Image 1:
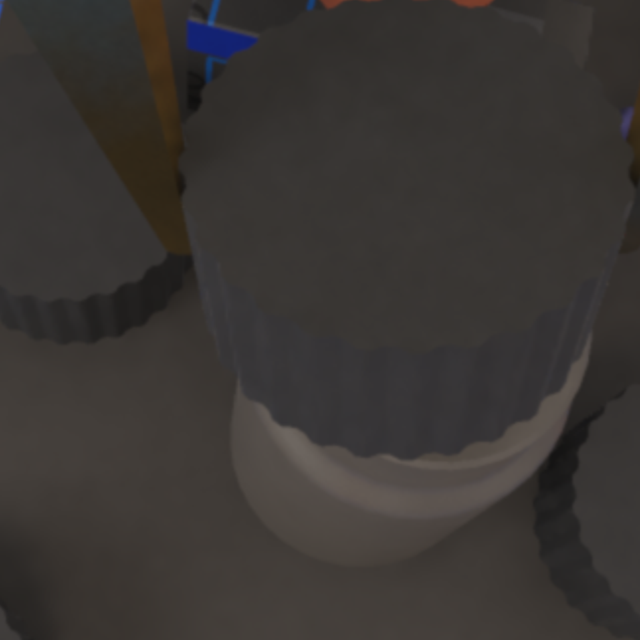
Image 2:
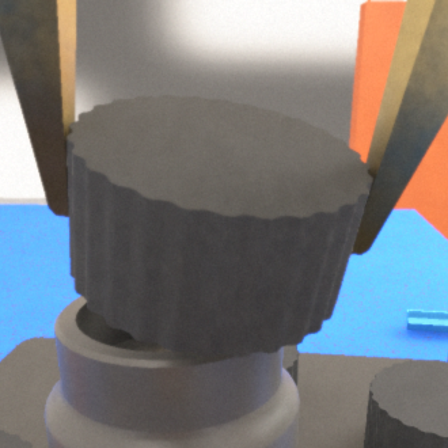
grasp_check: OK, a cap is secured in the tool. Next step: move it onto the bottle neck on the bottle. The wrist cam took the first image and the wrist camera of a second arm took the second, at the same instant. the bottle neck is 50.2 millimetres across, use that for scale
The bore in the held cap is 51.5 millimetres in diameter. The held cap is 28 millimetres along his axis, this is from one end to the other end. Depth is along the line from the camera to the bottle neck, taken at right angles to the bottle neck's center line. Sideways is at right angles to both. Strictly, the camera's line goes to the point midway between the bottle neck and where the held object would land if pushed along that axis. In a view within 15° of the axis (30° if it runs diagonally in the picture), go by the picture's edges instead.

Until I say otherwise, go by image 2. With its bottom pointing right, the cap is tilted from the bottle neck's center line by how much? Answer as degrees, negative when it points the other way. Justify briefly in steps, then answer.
Bottom at (207, 271)
20 mm back along its center line: (219, 186)
If it were straight, that would be at (206, 178)
The difference has a component of 12.1 px right
At about 4.99 px/mm, that's 12.1 / 4.99 = 2.4 mm
Its top leans asin(2.4 / 20) = 7° that way, so its bottom points left
=> -7
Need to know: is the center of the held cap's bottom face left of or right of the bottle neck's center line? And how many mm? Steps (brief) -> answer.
Bottom at (207, 271), bottle neck at (171, 311)
Gap along the axis ≈ 9.3 mm
Pushed straight on, it lands at (208, 311)
Its miss has a component of 37.0 px right
Scale that way ≈ 4.52 px/mm
Offset = 37.0 / 4.52 = 8.2 mm
=> 8.2 mm right
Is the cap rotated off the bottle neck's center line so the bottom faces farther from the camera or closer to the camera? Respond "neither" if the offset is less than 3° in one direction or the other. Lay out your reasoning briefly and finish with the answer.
If it were straight, the cap would be seen about 71° from end-on
It's seen about 58° from end-on
Its top leans 71 - 58 = 13° closer to the camera, so its bottom points farther from the camera
=> Farther
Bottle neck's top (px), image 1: (439, 311)
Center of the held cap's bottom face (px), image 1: (398, 286)
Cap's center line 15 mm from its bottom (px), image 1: (402, 223)
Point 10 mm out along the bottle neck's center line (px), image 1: (453, 288)
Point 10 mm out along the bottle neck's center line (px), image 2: (169, 268)
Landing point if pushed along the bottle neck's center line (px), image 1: (387, 307)
